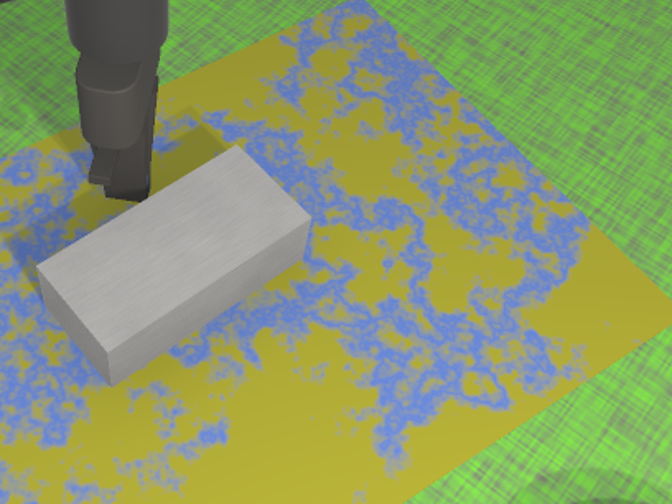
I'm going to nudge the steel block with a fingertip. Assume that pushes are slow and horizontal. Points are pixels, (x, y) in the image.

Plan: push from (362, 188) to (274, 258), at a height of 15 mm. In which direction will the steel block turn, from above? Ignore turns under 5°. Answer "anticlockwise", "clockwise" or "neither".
clockwise

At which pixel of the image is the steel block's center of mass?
(176, 261)
